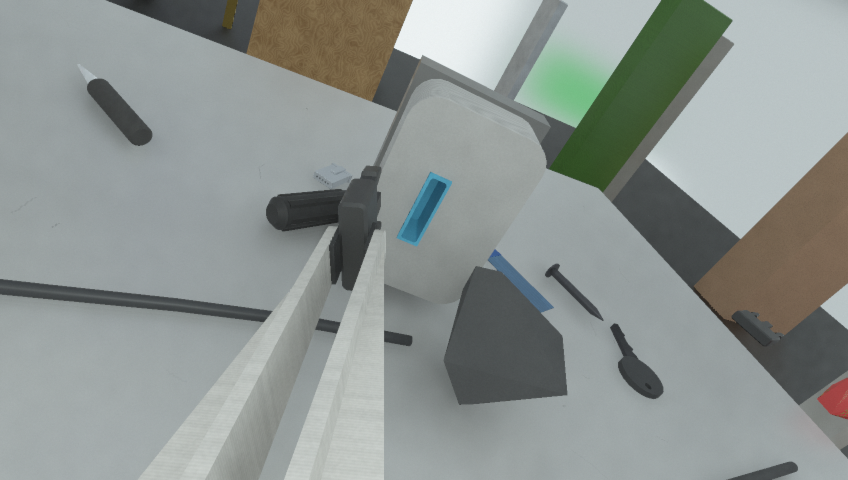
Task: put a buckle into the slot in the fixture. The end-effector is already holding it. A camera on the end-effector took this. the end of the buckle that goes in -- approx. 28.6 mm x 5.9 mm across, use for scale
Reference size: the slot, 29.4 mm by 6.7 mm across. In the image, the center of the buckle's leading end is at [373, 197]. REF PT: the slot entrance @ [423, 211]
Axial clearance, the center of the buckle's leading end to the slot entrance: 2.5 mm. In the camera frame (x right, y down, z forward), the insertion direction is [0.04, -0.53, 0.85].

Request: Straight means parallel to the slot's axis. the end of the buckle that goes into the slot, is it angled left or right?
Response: right

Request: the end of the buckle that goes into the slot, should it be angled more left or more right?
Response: left

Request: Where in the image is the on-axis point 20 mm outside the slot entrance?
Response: [421, 238]

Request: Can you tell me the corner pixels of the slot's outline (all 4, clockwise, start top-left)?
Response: [431, 177], [447, 184], [415, 243], [400, 237]

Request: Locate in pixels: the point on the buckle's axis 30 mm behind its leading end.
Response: [358, 236]

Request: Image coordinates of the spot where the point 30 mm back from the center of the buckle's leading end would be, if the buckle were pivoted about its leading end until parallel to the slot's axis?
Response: [362, 238]

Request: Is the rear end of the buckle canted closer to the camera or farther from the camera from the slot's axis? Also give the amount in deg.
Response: Closer, 0.9°

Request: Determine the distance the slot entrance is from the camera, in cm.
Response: 18.5 cm

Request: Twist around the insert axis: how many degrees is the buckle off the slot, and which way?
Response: 22.6°, counterclockwise

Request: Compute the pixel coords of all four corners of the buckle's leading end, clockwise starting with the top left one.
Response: [365, 165], [381, 166], [381, 227], [366, 226]

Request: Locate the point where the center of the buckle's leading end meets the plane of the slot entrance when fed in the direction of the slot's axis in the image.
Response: [374, 194]

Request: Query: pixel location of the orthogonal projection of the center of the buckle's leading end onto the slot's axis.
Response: [423, 214]

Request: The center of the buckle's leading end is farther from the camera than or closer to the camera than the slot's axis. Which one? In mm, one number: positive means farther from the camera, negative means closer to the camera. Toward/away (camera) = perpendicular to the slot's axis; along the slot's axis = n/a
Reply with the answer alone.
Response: -3.8

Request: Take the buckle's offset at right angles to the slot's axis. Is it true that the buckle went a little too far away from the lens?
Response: No

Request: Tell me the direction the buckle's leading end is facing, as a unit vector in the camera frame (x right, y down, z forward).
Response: [0.08, -0.51, 0.86]
